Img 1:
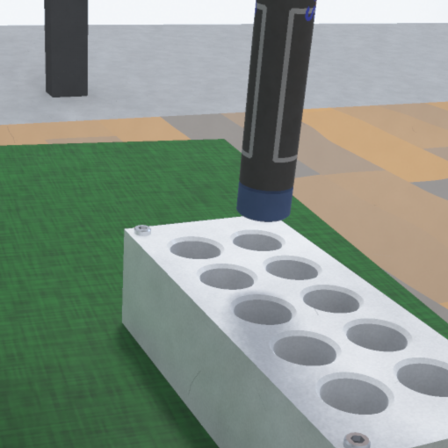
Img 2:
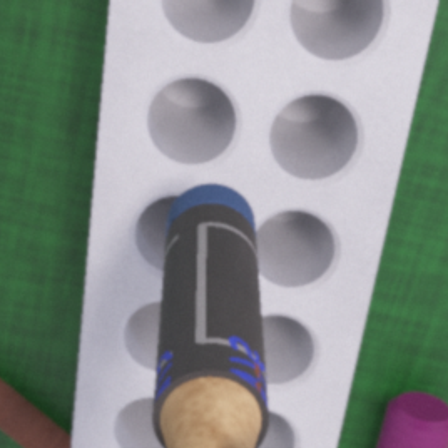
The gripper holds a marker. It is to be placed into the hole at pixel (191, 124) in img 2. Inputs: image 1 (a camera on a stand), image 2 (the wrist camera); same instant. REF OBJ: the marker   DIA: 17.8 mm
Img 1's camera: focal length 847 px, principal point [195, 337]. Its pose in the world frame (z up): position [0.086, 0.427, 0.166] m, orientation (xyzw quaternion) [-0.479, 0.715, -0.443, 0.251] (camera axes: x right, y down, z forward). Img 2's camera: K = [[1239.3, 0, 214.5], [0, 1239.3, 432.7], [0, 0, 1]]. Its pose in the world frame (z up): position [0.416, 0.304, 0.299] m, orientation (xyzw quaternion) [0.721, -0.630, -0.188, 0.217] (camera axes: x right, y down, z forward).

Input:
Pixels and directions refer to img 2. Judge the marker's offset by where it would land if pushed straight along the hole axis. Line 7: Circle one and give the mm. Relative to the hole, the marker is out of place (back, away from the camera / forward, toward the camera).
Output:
Back, away from the camera, 10.9 mm
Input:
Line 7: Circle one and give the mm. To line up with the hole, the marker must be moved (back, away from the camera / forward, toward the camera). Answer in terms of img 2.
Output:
Forward, toward the camera, 10.9 mm
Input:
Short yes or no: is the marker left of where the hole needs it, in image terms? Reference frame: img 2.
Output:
No
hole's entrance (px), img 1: [227, 276]
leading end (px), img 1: [262, 213]
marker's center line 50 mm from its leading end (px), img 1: [280, 56]
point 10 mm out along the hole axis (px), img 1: [229, 249]
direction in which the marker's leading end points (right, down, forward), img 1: [-0.06, 0.87, 0.48]
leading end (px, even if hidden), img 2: [211, 223]
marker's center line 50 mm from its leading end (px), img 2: [210, 345]
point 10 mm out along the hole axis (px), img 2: [190, 140]
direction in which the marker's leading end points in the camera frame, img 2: [0.00, -0.55, 0.84]
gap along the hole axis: 26.7 mm
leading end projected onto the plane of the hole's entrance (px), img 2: [211, 173]
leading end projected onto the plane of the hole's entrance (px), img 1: [255, 286]
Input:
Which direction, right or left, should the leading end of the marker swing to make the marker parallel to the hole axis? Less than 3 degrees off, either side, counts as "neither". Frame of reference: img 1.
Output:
neither
